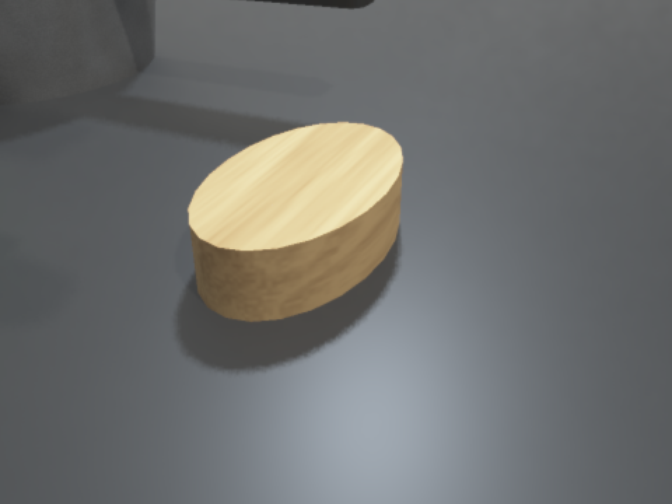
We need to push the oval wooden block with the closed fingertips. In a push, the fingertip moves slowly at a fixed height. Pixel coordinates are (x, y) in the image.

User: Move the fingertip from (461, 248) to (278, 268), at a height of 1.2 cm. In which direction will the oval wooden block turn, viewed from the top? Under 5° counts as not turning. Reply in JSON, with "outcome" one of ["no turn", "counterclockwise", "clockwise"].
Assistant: {"outcome": "clockwise"}
